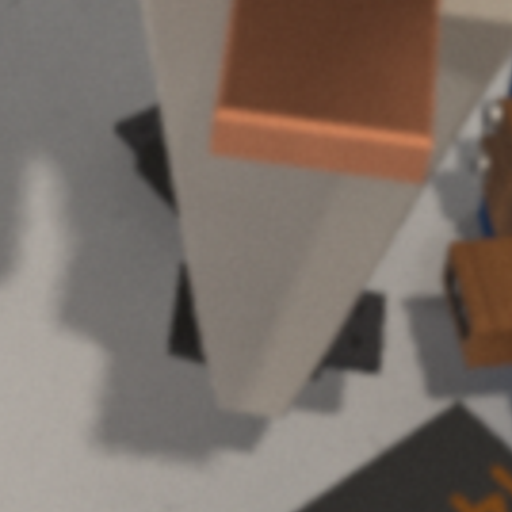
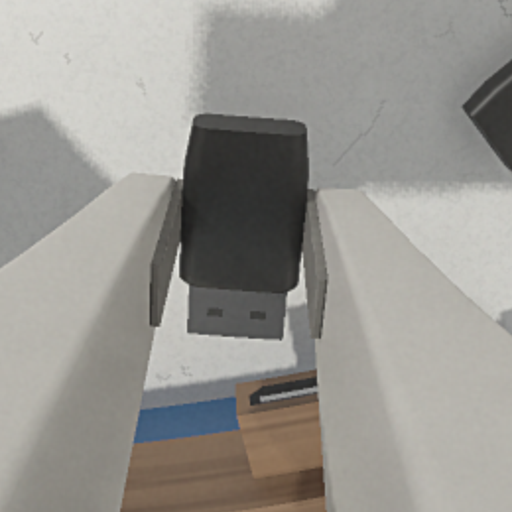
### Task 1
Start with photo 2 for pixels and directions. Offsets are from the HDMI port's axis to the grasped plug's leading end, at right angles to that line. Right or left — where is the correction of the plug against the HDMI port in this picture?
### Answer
Right
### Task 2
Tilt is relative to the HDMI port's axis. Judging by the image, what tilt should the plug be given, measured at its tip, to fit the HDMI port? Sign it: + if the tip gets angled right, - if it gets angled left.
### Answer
14°
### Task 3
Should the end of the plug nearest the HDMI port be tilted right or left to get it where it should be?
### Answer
right
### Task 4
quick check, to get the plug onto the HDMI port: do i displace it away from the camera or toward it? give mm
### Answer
away from the camera, 1.4 mm
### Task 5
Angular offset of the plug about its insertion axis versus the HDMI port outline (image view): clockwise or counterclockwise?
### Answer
clockwise
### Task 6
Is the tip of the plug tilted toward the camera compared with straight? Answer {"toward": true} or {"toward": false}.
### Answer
{"toward": false}
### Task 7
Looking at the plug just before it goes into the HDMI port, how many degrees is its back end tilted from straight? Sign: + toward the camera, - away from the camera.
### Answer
+3°
